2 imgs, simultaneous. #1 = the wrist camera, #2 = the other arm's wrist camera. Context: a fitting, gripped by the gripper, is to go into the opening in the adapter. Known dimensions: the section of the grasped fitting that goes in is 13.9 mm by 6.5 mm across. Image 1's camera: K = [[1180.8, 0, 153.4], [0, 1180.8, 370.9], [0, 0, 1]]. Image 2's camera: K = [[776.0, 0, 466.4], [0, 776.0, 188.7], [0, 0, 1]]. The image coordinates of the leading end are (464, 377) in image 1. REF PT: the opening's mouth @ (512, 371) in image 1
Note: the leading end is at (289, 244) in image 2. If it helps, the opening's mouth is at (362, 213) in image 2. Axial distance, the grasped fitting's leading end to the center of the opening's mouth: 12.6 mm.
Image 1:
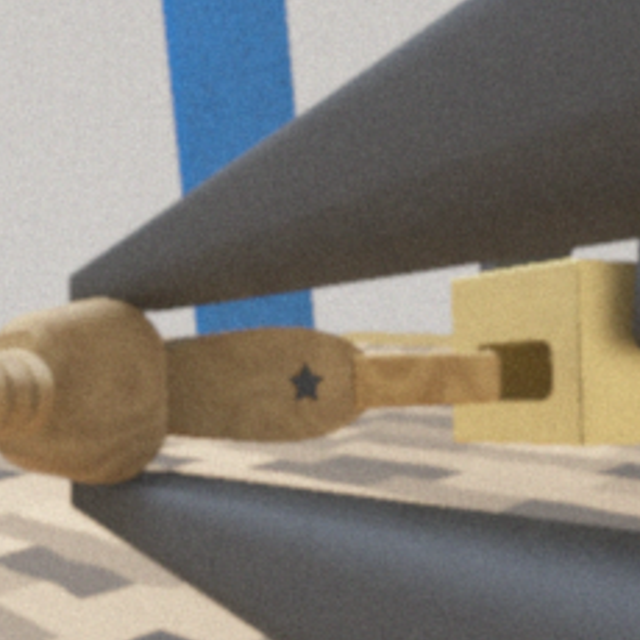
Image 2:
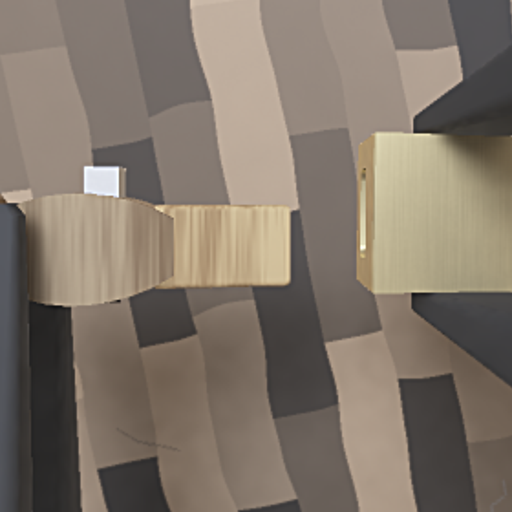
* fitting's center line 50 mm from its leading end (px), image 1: (107, 390)
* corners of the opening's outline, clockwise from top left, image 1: (473, 344), (552, 337), (553, 401), (475, 402)
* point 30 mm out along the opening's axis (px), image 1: (326, 372)
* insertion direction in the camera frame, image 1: [0.91, 0.00, 0.41]
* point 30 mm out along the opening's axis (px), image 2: (184, 211)
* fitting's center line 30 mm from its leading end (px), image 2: (104, 247)
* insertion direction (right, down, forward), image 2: [0.97, 0.02, 0.24]
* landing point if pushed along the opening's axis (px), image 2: (361, 244)
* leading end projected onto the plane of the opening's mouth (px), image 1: (540, 377)
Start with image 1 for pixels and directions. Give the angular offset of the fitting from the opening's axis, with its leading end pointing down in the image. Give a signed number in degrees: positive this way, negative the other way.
-1.3
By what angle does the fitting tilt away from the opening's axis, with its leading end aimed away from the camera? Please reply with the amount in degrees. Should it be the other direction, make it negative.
0.8
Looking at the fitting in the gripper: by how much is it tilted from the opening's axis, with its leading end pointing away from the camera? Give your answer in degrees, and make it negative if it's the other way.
0.8
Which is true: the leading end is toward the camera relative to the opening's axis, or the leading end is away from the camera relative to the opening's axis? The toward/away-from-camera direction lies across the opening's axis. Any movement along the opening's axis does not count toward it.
toward
